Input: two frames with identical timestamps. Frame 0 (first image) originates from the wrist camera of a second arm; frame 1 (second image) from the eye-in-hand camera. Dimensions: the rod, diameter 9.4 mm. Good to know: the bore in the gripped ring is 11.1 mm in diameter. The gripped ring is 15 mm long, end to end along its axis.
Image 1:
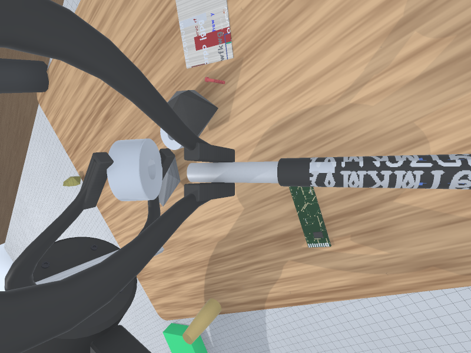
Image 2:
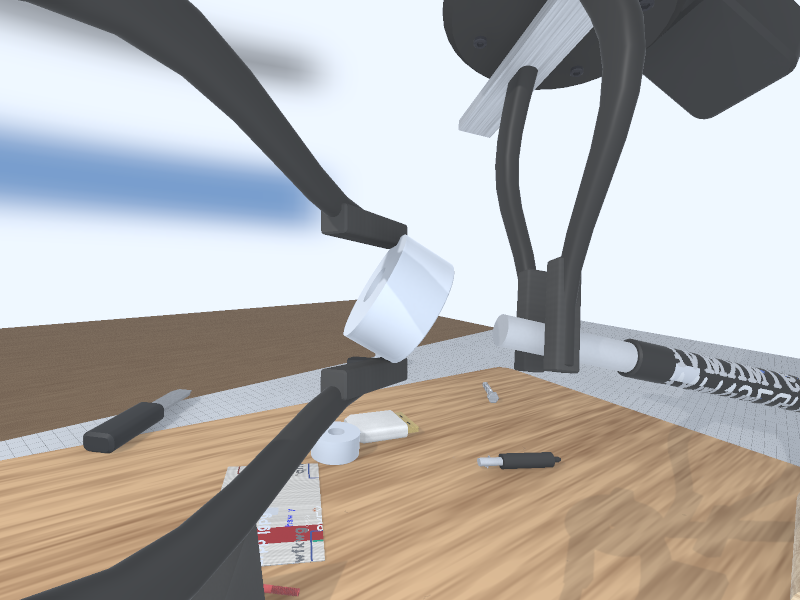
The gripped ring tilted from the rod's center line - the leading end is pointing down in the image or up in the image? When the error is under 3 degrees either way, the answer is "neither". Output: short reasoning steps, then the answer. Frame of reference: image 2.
Leading end at (420, 312)
10 mm back along its center line: (391, 294)
If it were straight, that would be at (386, 305)
The difference has a component of 11.5 px up in the image
At about 3.62 px/mm, that's 11.5 / 3.62 = 3.2 mm
Its tail end leans asin(3.2 / 10) = 19° that way, so its leading end points down in the image
Answer: Down
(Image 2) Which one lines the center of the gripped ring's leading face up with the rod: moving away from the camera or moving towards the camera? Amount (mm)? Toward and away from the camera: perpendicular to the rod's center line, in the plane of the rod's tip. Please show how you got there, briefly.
Image 2: leading end at (420, 312), rod at (500, 330)
Image 1: leading end at (152, 169), rod at (192, 172)
Let g be the gap along the axis, d the offset away from image 2's camera, and s the offset downward in image 2
s ≈ 0.0 mm
In image 2 it looks 22.2 mm out along the axis: 0.9 g + 0.44 d = 22.2
In image 1 it looks -1.8 mm across the axis (down is positive): -0.99 d - 0.17 s = -1.8
Solving: g = 23.8 mm, d = 1.8 mm
Answer: Towards, 1.8 mm
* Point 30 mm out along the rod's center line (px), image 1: (143, 172)
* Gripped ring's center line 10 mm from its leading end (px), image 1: (133, 170)
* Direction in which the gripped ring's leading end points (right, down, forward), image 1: [1.00, -0.05, -0.06]
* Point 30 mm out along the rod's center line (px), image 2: (401, 308)
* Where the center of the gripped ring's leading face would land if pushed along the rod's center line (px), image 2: (497, 329)
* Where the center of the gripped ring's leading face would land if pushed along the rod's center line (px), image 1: (191, 168)
